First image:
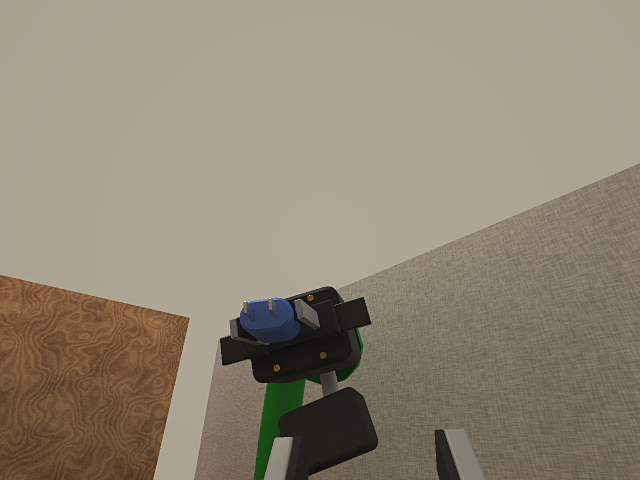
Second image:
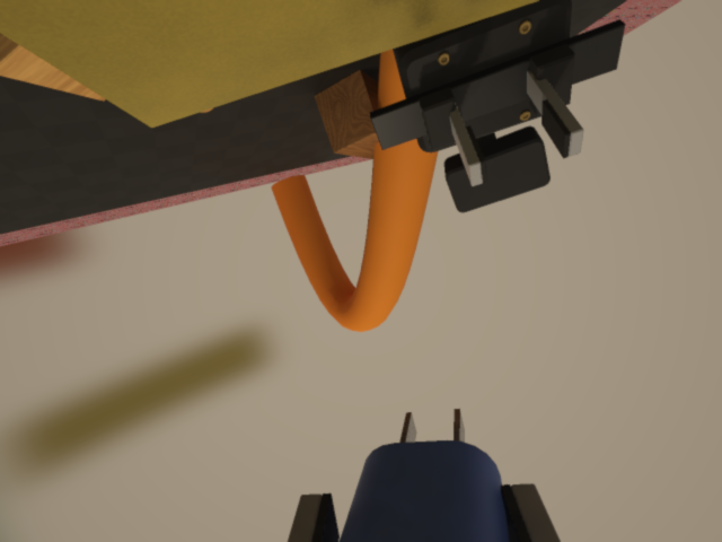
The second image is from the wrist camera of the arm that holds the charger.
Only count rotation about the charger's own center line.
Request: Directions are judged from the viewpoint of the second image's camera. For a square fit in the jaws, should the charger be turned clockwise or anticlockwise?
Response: Clockwise
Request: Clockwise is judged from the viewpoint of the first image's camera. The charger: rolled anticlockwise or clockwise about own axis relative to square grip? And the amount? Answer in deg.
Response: 7° clockwise
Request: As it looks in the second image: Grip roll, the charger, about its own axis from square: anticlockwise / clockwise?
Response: Anticlockwise
